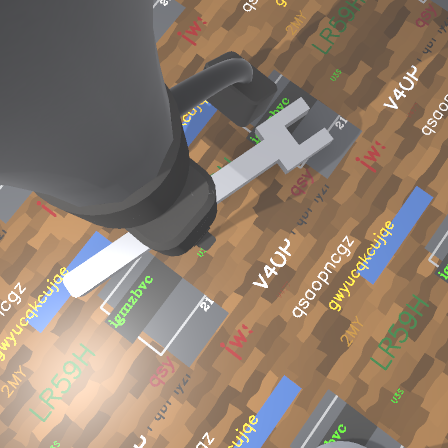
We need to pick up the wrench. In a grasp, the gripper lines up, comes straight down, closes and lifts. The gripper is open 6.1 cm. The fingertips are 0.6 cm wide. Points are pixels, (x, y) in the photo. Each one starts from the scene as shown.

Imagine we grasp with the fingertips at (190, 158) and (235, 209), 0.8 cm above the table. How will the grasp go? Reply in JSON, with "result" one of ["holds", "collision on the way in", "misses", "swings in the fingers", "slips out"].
{"result": "holds"}

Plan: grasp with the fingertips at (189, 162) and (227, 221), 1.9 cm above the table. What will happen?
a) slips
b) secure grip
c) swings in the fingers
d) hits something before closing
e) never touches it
e

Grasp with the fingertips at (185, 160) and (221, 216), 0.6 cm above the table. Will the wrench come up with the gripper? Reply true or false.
true

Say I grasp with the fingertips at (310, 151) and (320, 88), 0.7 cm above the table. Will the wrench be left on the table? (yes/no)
yes

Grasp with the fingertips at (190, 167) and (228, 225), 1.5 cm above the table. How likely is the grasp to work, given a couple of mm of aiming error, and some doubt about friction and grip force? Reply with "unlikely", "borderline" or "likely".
unlikely

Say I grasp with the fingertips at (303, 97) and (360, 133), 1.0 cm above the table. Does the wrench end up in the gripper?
No
